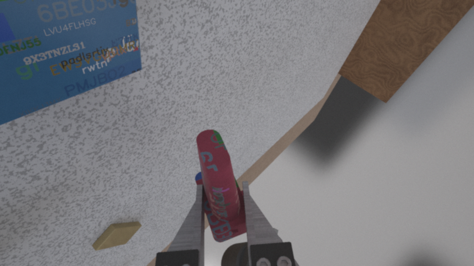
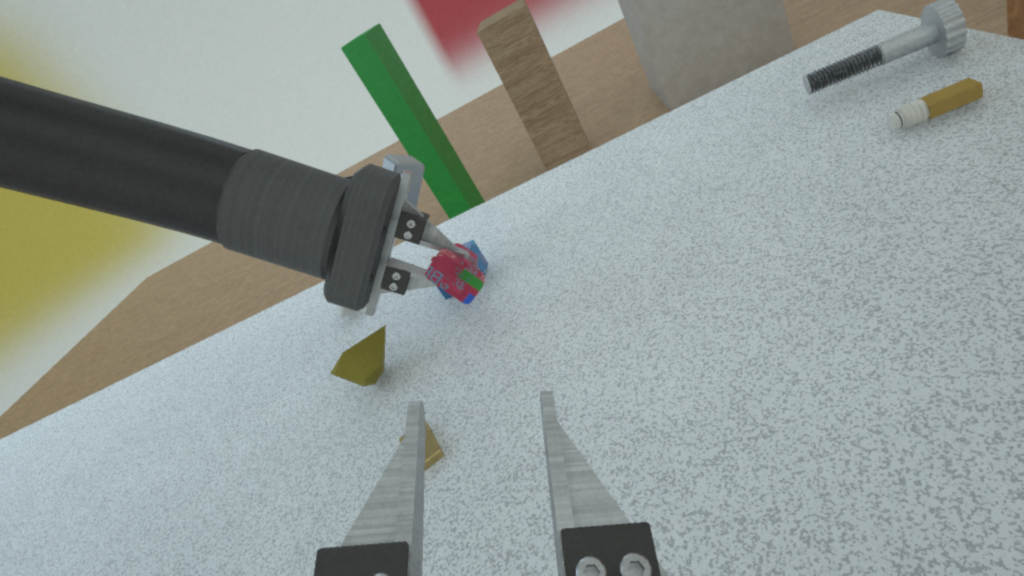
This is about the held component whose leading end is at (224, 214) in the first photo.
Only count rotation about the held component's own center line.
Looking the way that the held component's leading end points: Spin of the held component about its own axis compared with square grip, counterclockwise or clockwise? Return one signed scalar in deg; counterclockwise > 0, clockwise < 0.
17
